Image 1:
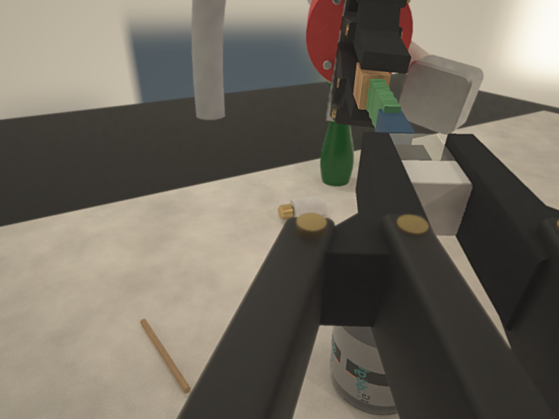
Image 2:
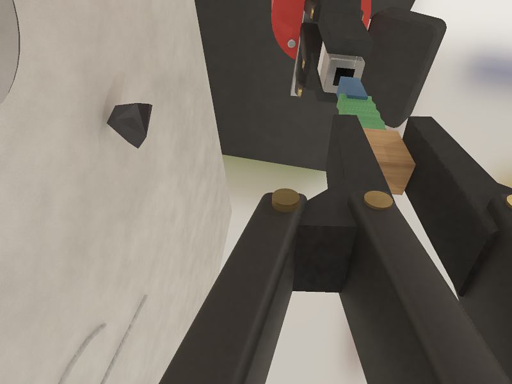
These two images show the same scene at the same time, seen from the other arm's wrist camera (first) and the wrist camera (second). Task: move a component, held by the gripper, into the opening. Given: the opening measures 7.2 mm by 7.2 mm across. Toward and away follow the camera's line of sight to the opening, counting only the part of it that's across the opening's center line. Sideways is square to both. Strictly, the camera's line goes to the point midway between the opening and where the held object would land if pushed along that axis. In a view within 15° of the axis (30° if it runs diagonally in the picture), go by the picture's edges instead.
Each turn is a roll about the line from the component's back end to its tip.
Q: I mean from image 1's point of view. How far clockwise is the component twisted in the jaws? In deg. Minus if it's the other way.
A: -4.4

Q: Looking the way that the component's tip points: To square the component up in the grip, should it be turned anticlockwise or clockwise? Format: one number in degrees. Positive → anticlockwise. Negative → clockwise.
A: 4.4
